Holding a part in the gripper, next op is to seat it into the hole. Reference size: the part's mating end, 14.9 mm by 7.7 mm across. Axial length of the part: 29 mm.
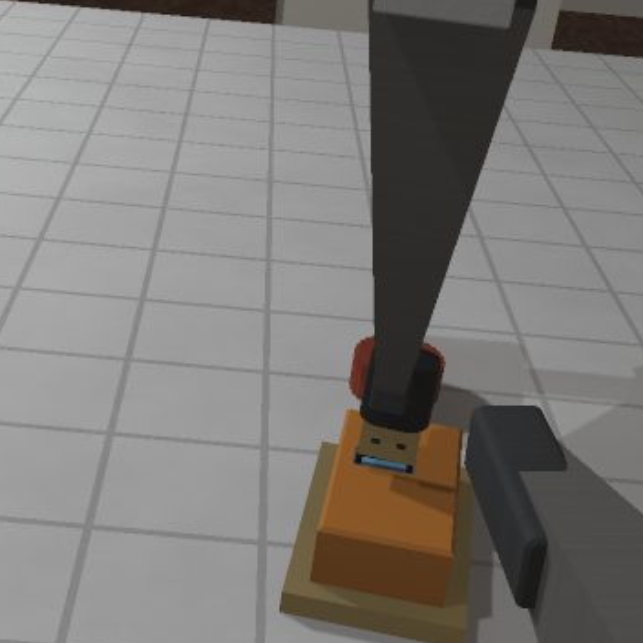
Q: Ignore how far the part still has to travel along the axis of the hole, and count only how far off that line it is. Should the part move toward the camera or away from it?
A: away

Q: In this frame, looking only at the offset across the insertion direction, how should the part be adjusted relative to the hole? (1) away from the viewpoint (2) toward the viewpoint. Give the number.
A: 1

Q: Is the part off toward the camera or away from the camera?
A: toward the camera
